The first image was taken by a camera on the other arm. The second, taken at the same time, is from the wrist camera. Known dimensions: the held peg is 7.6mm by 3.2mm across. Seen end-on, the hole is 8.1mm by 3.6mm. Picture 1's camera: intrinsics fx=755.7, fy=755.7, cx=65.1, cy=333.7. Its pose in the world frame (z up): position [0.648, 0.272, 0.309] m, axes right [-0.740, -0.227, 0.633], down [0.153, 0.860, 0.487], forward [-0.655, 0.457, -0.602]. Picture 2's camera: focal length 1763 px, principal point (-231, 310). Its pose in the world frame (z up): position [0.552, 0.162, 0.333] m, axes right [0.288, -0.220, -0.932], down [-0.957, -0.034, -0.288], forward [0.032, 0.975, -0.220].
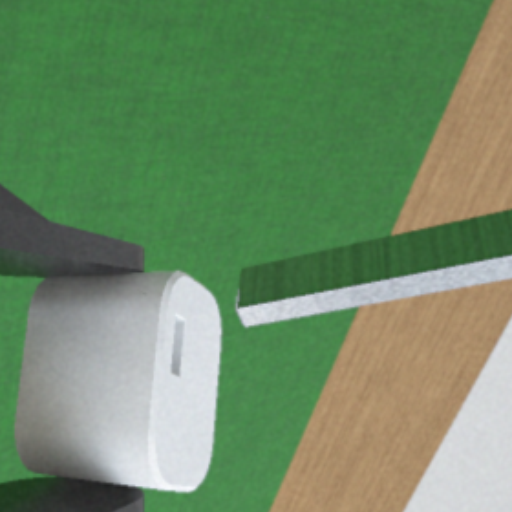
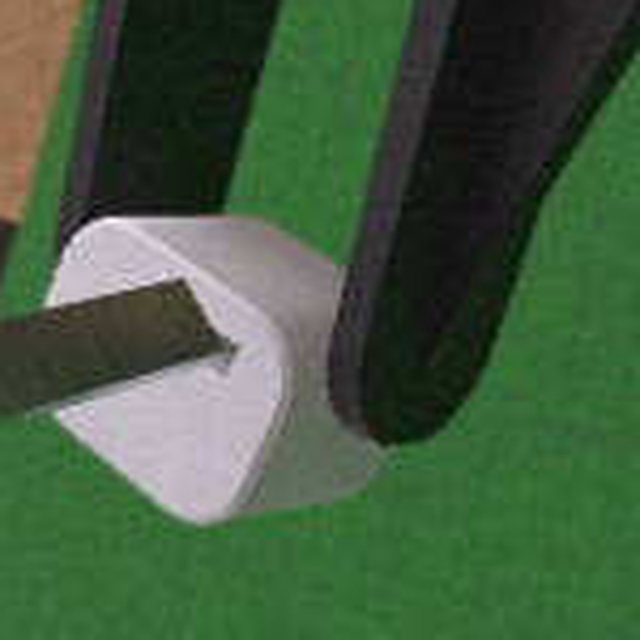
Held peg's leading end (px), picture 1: (241, 297)
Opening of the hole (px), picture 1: (178, 346)
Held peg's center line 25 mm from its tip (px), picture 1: (456, 254)
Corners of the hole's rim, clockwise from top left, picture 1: (176, 315), (186, 321), (181, 376), (171, 372)
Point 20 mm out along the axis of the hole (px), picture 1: (325, 348)
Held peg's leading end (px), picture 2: (193, 321)
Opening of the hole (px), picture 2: (200, 341)
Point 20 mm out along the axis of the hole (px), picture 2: (58, 354)
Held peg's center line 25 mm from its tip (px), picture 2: (36, 363)
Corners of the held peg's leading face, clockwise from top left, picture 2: (159, 293), (186, 276), (228, 350), (201, 367)
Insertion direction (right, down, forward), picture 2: [0.79, -0.05, 0.61]
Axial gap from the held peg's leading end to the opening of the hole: 10.5 mm
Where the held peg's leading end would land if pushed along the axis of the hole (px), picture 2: (266, 316)
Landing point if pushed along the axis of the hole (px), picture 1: (165, 298)
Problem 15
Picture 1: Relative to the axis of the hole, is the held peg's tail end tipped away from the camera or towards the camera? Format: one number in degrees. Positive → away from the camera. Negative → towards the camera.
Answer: 1.7
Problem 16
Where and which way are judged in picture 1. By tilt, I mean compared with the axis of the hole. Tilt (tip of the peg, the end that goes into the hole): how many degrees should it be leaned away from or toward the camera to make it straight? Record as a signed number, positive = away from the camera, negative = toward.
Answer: 1.7°
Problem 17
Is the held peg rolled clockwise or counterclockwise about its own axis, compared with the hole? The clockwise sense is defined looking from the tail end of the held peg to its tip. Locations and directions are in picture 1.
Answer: Clockwise
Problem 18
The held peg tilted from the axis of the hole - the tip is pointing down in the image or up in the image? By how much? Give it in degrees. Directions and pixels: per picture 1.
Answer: Down, 10.4 degrees
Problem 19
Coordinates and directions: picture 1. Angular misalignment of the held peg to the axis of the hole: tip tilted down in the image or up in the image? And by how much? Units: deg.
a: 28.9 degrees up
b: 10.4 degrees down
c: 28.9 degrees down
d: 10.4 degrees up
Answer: b
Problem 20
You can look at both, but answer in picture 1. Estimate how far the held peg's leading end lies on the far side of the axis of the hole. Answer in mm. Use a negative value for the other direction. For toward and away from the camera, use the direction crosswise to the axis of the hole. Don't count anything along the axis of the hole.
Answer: -4.7
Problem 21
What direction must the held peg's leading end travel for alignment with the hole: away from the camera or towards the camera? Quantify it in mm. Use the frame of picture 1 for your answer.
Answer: Away, 4.7 mm
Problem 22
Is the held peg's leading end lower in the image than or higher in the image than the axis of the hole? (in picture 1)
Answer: Higher
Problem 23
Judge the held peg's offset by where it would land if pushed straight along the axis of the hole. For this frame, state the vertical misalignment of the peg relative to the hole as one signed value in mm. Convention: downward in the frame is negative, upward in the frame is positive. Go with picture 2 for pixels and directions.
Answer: +1.9 mm
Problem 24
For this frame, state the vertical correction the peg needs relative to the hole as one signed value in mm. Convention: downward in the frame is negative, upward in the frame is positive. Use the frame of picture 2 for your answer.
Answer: -1.9 mm
